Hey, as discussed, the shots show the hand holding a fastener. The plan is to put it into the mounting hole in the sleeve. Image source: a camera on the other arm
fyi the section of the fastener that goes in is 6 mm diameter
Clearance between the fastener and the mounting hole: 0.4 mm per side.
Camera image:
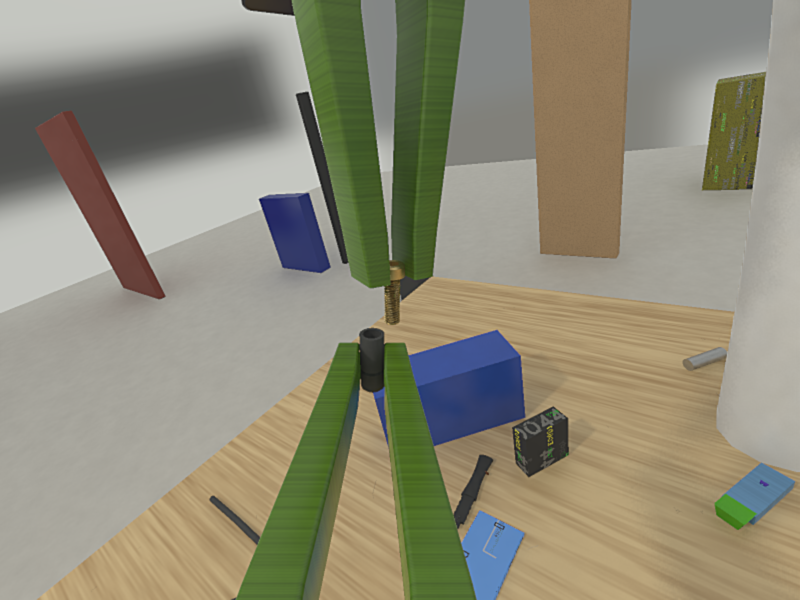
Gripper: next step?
Move the fastener 7.7 mm left and 5.4 mm towards the camera. Then guide it straight in.
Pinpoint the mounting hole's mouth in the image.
(371, 333)
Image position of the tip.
(392, 321)
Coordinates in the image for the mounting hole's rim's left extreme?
(362, 333)
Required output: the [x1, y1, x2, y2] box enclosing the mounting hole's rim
[362, 329, 381, 338]
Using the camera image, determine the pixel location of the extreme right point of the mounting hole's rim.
(381, 333)
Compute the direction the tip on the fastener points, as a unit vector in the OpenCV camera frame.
[0.01, 0.91, 0.41]
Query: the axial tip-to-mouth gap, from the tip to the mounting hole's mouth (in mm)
2.1
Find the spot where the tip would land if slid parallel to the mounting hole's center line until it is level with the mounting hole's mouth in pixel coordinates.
(392, 326)
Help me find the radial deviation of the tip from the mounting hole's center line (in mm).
9.4
